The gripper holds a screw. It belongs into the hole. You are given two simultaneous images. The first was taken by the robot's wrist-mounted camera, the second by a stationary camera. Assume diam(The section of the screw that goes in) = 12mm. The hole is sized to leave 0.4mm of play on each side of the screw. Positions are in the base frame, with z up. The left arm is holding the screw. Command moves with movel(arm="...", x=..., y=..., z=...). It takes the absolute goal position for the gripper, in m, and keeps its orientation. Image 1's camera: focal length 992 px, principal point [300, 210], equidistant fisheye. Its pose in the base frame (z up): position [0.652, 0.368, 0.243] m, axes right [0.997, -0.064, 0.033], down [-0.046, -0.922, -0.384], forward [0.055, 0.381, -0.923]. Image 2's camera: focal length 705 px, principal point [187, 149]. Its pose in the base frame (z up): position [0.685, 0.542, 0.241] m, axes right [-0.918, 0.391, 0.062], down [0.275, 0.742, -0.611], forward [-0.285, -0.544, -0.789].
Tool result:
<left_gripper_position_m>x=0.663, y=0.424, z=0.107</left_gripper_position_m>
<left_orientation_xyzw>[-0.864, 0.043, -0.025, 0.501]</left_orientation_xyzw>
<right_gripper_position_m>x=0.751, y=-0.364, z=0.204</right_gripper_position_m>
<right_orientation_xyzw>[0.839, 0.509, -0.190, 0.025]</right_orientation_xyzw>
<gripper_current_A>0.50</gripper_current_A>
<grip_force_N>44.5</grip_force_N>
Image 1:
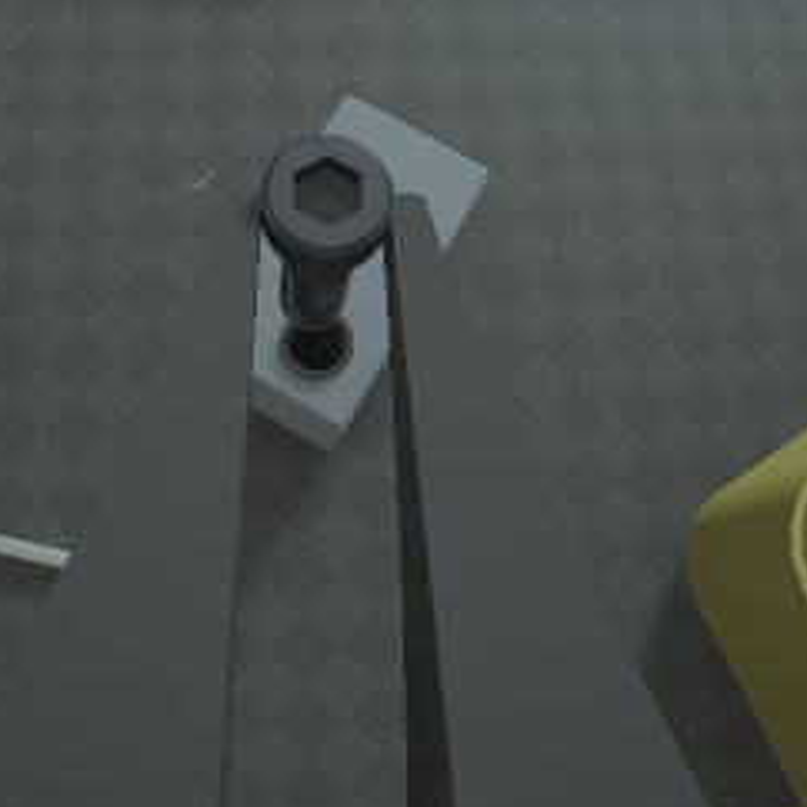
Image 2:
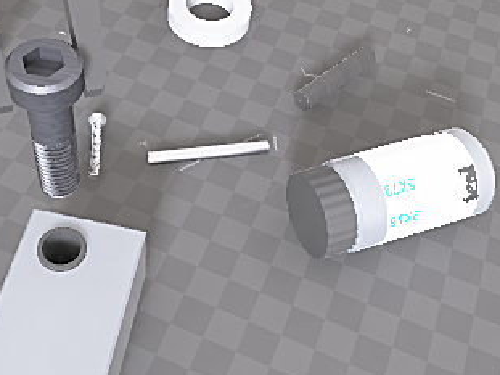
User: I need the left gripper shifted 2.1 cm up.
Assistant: movel(arm="left", x=0.663, y=0.424, z=0.128)
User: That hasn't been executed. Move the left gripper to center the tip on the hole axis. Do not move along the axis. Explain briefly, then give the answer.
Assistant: Now at x=0.663, y=0.424, z=0.107
Move by x=0.003, y=0.001, z=0.000
x: 0.663 + 0.003 = 0.666
y: 0.424 + 0.001 = 0.425
z: 0.107 + 0.000 = 0.107
Answer: movel(arm="left", x=0.666, y=0.425, z=0.107)
